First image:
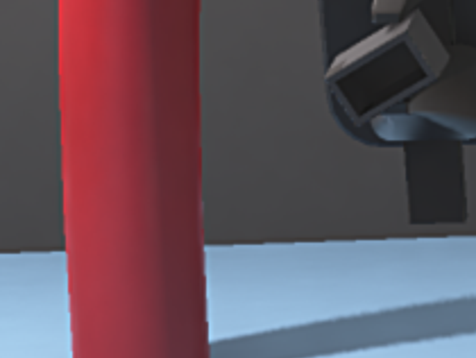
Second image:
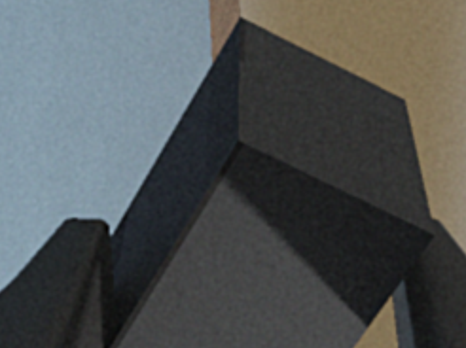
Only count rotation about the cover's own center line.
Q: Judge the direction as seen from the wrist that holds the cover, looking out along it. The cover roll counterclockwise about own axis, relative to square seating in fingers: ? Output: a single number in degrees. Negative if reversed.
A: -29
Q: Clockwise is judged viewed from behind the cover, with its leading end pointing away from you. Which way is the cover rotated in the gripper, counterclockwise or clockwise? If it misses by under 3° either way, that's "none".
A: clockwise
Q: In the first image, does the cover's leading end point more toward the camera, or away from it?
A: toward
